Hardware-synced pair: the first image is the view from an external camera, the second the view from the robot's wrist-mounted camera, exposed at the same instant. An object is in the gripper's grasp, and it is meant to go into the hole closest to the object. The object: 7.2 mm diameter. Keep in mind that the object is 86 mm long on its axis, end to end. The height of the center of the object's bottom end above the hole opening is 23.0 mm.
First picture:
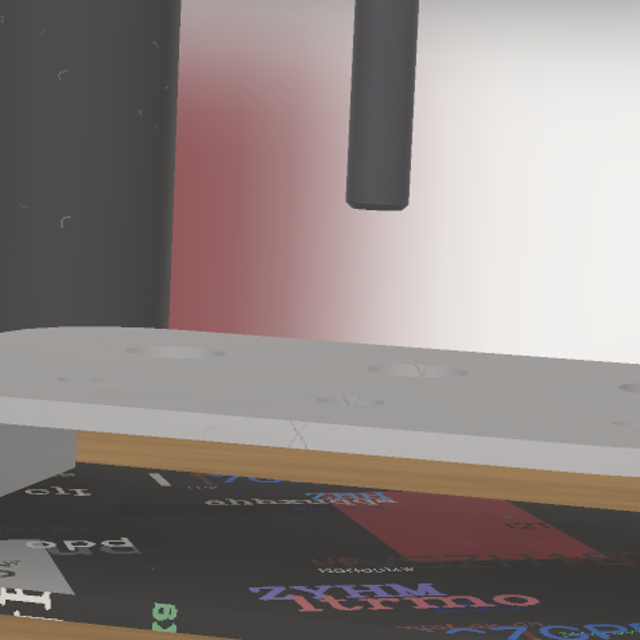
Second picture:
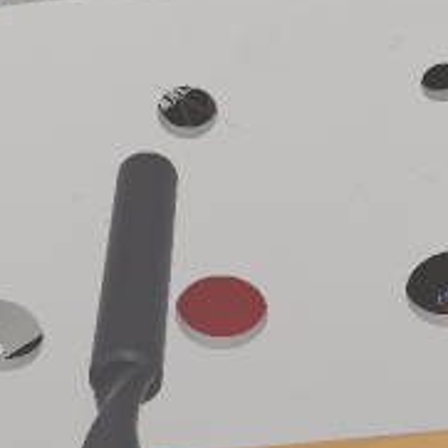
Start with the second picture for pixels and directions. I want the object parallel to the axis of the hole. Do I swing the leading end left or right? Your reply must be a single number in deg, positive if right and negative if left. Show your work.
Leading end at (147, 175)
30 mm back along its center line: (131, 328)
If it were straight, that would be at (132, 328)
The difference has a component of 1.5 px left
At about 9.79 px/mm, that's 1.5 / 9.79 = 0.2 mm
Its tail end leans asin(0.2 / 30) = 0° that way
So: 0
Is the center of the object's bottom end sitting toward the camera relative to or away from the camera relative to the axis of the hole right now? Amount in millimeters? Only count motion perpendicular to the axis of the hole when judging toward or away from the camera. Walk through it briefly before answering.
The second picture: leading end at (147, 175), hole at (187, 112)
The first picture: leading end at (376, 209), hole at (350, 401)
Let g be the gap along the axis, d the offset away from the second picture's camera, and s the offset to the right in the second picture
s ≈ -4.3 mm
In the second picture it looks 7.6 mm out along the axis: 0.49 g + 0.87 d + 0.02 s = 7.6
In the first picture it looks 22.0 mm out along the axis: 0.99 g + 0.12 d + 0.06 s = 22.0
Solving: g = 23.0 mm, d = -4.1 mm
So: Toward, 4.1 mm
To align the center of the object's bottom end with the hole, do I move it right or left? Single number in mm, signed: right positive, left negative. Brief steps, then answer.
Leading end at (147, 175), hole at (187, 112)
Gap along the axis ≈ 23.0 mm
Pushed straight in, it lands at (157, 83)
Its miss has a component of 32.4 px left
Scale that way ≈ 7.52 px/mm
Offset = 32.4 / 7.52 = 4.3 mm
So: 4.3
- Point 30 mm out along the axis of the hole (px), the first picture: (362, 145)
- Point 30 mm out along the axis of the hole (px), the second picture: (179, 238)
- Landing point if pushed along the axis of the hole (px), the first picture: (367, 408)
